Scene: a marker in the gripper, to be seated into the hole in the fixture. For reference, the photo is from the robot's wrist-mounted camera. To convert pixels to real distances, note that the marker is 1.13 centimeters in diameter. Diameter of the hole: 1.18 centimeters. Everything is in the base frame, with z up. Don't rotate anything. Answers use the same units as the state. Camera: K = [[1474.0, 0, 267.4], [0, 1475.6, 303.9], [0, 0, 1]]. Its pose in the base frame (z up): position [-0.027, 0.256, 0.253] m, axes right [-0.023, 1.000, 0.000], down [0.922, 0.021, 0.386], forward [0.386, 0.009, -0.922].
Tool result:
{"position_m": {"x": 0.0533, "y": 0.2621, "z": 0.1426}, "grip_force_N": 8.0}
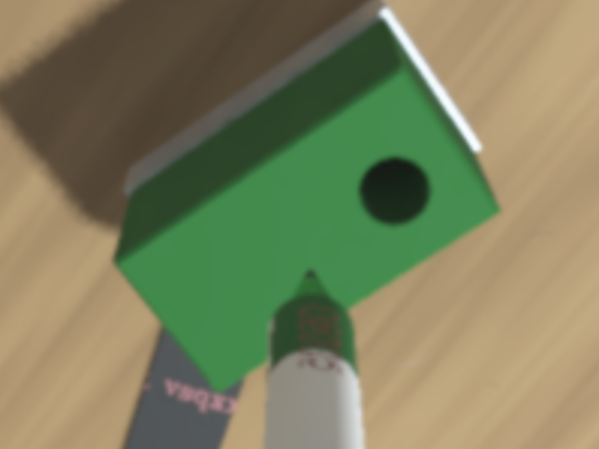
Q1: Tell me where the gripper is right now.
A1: {"x": 0.0533, "y": 0.2621, "z": 0.1426}
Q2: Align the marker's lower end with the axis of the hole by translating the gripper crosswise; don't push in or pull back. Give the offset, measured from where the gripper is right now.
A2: {"x": -0.0006, "y": 0.0148, "z": 0.0000}
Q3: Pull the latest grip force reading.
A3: 8.0 N
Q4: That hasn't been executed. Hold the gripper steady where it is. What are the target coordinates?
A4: {"x": 0.0533, "y": 0.2621, "z": 0.1426}
